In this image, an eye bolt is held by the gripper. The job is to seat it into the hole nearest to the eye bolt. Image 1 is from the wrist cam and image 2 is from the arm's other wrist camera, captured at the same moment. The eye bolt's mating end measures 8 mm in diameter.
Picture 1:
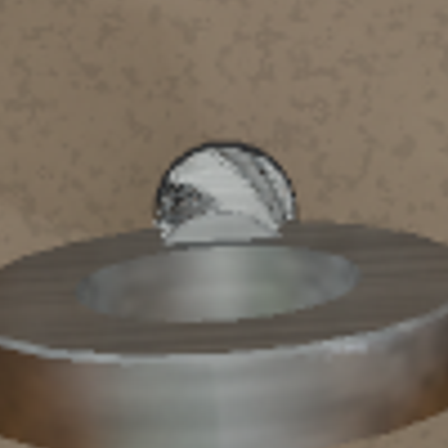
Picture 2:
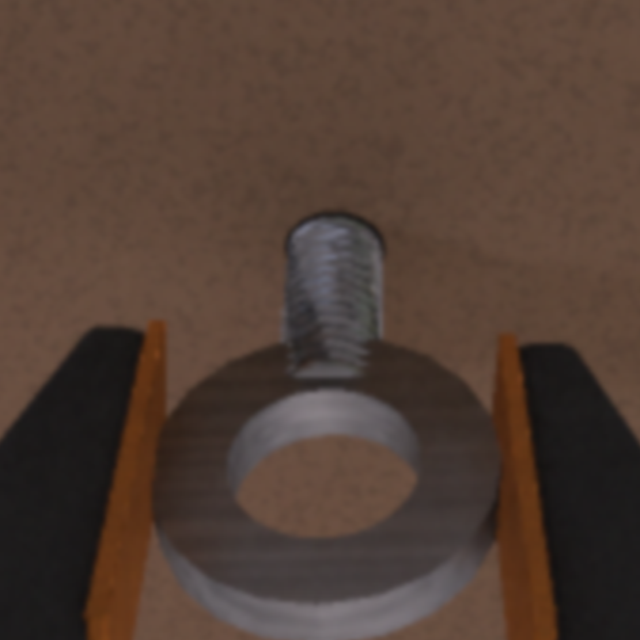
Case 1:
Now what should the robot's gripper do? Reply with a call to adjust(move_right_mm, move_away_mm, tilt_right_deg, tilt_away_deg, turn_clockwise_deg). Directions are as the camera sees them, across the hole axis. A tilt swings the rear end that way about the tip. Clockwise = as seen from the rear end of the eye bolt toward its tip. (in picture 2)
adjust(0.0, 0.0, 0, 0, 0)
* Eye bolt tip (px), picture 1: (225, 211)
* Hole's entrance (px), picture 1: (225, 210)
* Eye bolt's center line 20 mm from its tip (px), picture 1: (222, 302)
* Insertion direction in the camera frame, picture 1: [-0.02, -0.29, 0.96]
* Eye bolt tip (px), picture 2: (335, 250)
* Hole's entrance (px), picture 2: (335, 249)
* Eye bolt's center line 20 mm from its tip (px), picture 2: (328, 432)
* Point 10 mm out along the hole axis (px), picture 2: (331, 335)
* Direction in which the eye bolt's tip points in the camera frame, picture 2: [0.01, -0.75, 0.66]
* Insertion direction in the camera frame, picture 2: [0.01, -0.75, 0.66]
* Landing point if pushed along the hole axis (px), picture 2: (335, 249)
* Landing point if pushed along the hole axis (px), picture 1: (225, 210)

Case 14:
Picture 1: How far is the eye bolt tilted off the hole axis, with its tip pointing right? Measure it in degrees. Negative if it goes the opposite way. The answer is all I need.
0
